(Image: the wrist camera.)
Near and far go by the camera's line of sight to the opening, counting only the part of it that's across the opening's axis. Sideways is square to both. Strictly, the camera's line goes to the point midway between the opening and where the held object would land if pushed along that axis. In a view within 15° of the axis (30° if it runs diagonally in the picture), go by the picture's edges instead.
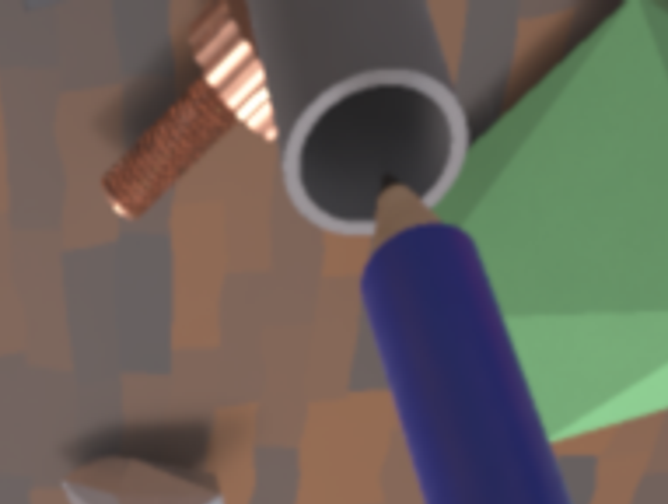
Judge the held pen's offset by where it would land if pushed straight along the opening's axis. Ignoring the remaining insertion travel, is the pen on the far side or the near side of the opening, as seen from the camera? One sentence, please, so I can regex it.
It is on the near side.
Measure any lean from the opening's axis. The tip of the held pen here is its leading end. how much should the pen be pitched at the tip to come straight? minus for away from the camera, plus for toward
-2°
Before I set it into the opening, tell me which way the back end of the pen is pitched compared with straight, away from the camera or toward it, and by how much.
Away from the camera by 2°
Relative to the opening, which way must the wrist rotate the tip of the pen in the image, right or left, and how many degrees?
Right, 2 degrees
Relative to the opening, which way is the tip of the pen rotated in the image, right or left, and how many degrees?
Left, 2 degrees
